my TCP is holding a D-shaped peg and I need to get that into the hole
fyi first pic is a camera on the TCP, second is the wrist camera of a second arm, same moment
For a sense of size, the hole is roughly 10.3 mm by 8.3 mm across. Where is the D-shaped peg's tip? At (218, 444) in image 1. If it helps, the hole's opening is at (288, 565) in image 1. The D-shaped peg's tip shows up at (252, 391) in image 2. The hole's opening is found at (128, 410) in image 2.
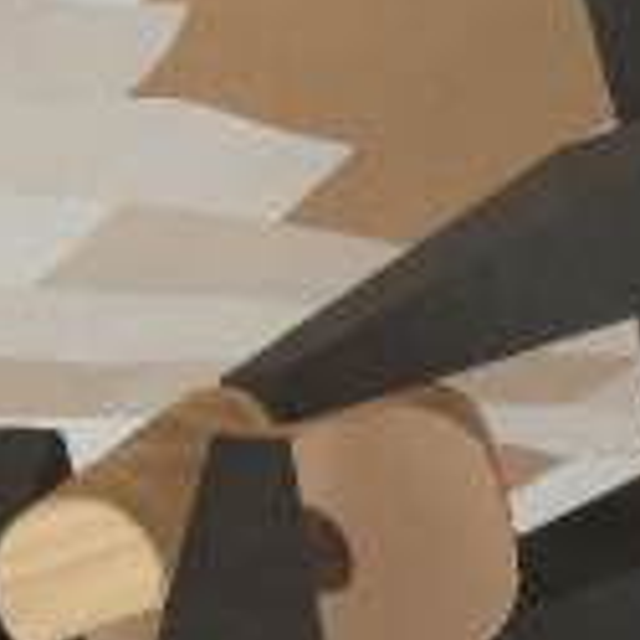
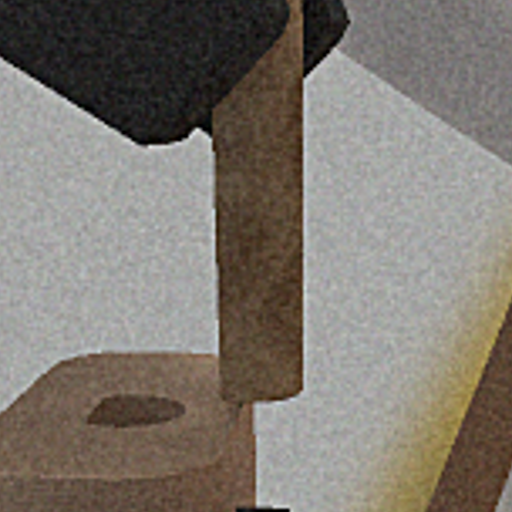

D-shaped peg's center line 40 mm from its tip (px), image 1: (100, 561)
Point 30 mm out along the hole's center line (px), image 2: (110, 48)
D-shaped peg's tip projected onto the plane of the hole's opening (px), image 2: (252, 406)
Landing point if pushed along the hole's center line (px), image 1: (220, 442)

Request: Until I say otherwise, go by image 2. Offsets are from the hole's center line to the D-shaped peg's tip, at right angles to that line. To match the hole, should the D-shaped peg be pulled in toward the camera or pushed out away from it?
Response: Pulled in

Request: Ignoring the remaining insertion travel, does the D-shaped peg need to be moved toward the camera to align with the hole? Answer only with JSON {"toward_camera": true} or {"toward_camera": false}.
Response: {"toward_camera": true}

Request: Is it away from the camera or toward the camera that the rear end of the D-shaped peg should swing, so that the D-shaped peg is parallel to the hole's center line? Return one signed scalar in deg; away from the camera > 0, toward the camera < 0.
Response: -1.1

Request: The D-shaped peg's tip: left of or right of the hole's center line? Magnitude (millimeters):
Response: Right, 11.1 mm

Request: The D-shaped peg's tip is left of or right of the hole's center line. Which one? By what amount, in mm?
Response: Right, 11.1 mm
